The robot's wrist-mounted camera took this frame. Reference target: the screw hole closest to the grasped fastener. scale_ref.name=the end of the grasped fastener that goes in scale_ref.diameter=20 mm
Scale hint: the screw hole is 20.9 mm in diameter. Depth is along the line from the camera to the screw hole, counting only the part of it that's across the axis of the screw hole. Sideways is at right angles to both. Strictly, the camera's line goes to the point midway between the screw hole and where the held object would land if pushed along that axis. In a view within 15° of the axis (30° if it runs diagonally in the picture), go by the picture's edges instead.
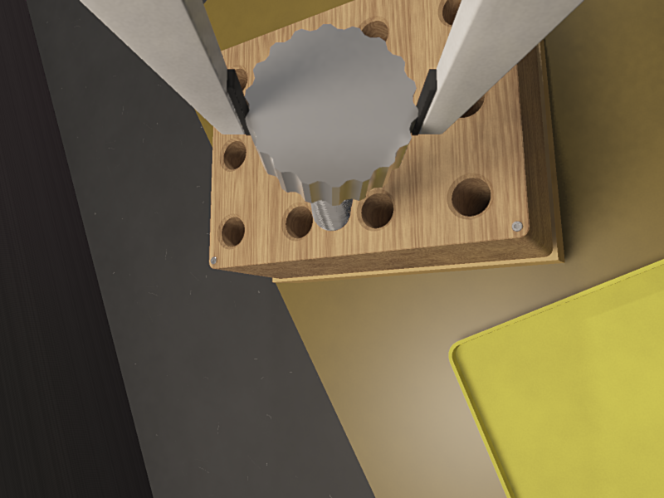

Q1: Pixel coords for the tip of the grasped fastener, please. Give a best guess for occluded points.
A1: (331, 213)

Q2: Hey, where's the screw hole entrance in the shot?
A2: (375, 210)

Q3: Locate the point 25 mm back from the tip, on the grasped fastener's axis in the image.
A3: (331, 200)

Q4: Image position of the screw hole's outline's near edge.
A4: (390, 216)

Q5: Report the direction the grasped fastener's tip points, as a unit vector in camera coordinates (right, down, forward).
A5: [0.00, 0.17, 0.99]

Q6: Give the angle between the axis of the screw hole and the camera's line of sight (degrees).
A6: 29

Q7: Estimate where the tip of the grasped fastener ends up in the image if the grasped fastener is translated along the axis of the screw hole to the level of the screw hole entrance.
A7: (366, 226)

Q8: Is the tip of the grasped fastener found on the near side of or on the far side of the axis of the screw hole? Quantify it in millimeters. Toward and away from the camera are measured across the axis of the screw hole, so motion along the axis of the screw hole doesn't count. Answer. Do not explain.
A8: 1.0 mm to the far side

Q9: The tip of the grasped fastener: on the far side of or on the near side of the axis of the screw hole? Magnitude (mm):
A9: 1.0 mm to the far side

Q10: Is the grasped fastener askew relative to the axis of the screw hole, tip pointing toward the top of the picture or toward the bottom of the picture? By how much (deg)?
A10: 14 deg down

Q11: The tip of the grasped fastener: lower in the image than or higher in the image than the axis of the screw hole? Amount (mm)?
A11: 10.8 mm lower

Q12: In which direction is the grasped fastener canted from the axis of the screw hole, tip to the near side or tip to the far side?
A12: far side

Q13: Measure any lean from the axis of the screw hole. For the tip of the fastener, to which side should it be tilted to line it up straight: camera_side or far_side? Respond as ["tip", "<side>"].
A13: ["tip", "camera_side"]

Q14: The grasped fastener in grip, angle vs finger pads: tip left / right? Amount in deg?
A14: 0 deg

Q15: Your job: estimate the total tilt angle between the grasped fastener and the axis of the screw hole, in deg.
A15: 31

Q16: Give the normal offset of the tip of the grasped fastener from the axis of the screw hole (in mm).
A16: 10.9
